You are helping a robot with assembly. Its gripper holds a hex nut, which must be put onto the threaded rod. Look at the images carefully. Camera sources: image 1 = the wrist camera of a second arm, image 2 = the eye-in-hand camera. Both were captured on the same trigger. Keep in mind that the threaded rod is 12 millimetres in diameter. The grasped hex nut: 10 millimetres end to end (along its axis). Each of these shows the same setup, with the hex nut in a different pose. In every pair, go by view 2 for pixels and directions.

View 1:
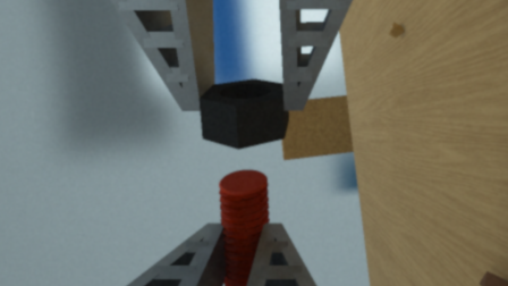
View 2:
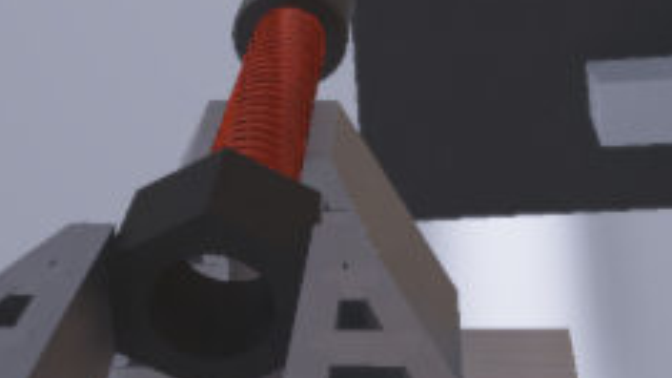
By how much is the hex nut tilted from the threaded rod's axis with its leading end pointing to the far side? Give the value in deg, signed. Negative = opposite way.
-1.7
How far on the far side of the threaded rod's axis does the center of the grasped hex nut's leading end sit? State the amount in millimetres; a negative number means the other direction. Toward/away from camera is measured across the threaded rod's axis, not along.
-5
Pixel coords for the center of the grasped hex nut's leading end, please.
[231, 233]
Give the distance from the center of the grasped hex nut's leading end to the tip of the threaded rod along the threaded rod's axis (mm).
11 mm

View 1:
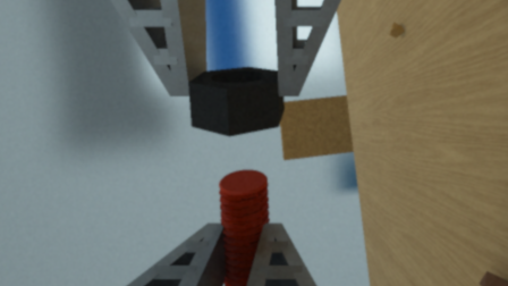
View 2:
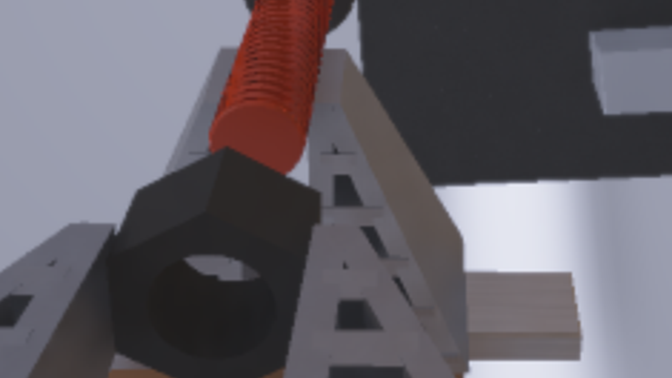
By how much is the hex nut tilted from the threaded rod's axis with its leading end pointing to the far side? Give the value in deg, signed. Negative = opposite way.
0.0
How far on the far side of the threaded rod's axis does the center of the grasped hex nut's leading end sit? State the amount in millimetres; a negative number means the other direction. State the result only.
0
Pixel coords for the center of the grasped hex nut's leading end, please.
[231, 233]
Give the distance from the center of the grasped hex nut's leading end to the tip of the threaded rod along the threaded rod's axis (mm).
15 mm

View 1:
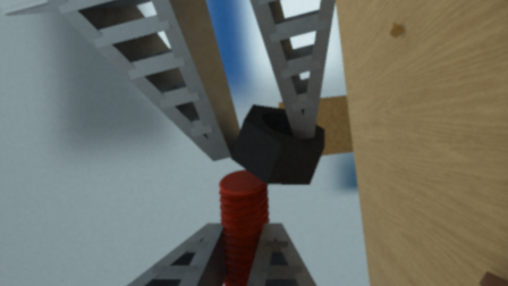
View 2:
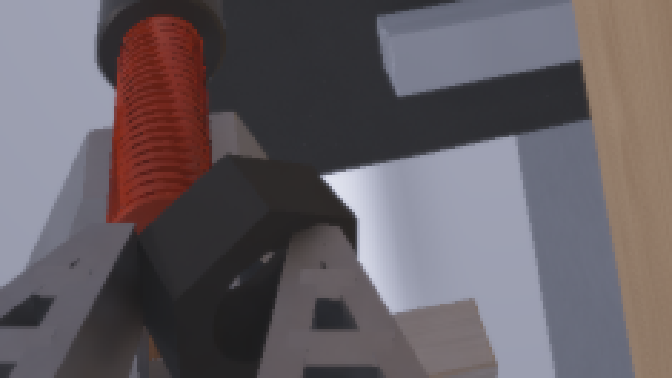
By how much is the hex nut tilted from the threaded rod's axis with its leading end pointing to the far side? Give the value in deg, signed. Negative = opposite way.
-0.1
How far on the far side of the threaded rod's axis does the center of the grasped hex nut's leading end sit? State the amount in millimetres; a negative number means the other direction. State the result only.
-2
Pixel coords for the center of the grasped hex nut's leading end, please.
[230, 240]
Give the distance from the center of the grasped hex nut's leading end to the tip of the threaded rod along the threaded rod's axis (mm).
4 mm

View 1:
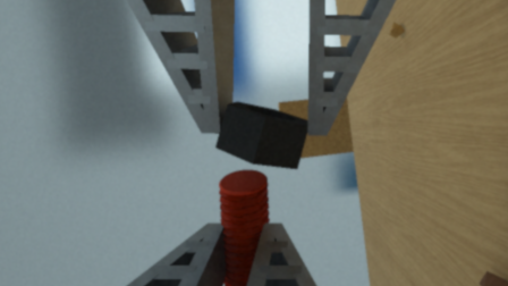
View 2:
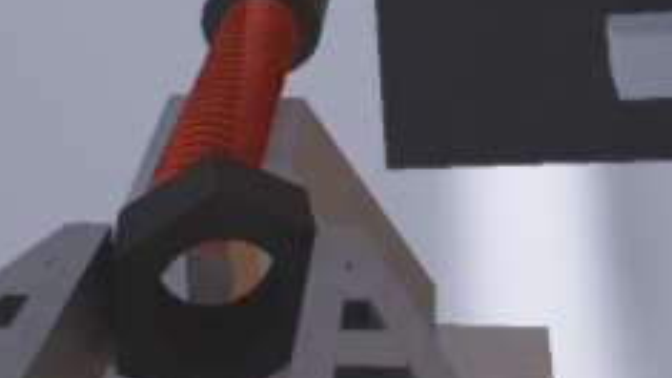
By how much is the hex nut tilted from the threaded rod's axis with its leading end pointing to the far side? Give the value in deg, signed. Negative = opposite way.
18.0
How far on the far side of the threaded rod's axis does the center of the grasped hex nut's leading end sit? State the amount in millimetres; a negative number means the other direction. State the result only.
-2
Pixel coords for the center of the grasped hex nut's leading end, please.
[215, 248]
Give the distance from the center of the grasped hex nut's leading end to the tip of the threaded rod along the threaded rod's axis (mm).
6 mm

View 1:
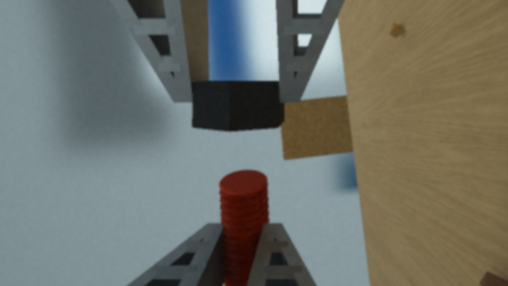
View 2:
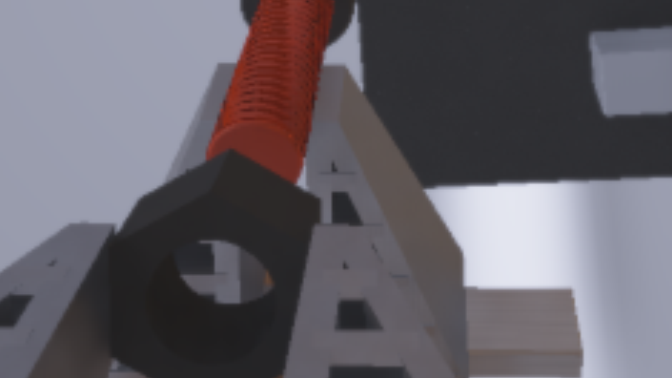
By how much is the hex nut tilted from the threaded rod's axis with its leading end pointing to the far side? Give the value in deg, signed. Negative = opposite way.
12.4
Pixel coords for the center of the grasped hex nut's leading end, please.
[231, 247]
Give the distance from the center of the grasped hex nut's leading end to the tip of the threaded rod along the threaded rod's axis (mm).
14 mm
